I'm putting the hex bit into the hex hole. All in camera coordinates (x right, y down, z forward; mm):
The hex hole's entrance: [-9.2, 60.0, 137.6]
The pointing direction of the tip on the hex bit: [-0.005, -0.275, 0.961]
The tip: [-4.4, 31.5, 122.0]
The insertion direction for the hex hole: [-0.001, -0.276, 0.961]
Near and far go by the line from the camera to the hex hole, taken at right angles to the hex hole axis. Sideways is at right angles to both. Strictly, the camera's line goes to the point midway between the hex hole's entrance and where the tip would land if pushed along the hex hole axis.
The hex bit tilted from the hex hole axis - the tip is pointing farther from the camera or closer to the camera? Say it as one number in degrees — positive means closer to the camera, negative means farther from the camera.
0
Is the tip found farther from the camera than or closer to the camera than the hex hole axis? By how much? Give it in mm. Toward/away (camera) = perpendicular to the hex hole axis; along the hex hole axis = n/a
closer, 32.0 mm
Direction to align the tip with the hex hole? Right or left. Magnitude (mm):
left, 2.1 mm
